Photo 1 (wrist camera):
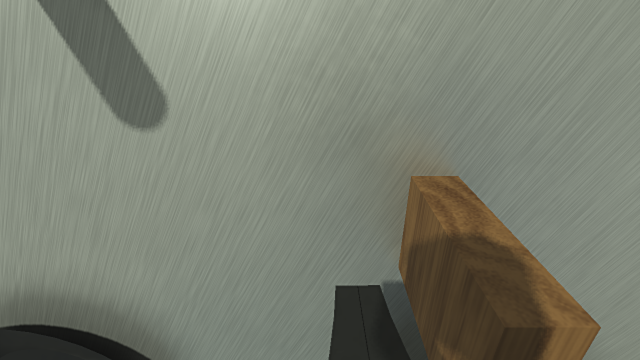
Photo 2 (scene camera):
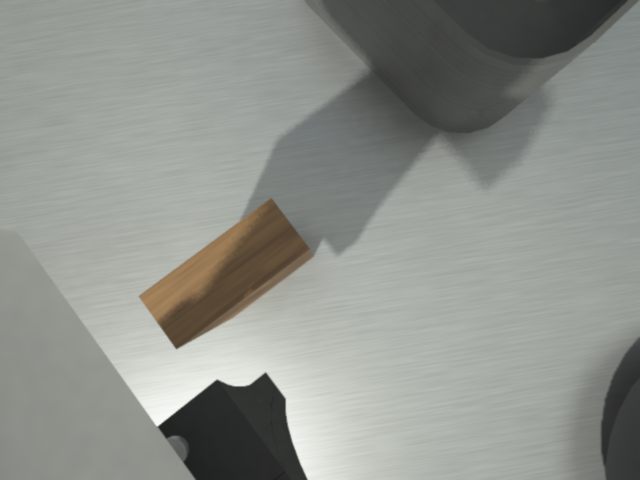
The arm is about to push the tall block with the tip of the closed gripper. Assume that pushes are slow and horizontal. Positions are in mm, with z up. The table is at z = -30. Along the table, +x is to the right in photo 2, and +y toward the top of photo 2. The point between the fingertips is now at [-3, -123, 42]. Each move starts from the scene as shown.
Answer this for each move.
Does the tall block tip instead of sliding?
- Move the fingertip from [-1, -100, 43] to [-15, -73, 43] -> Yes.
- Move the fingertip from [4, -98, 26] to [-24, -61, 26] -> Yes.
